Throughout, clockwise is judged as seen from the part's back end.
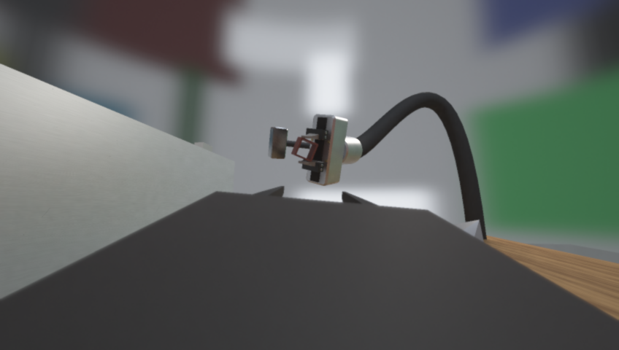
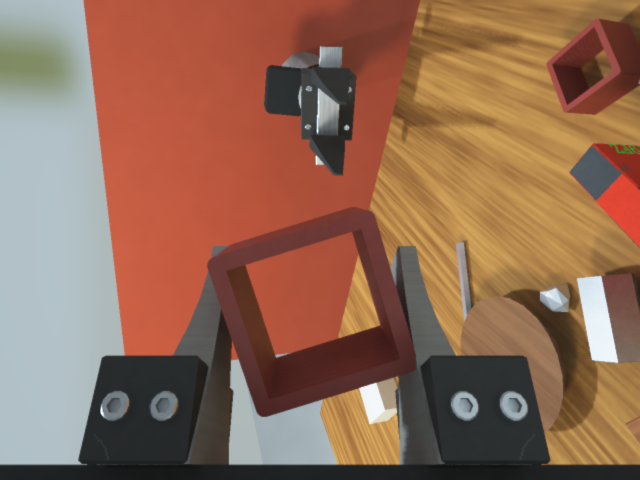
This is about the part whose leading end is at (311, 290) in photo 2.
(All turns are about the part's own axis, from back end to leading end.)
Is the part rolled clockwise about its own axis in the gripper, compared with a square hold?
no
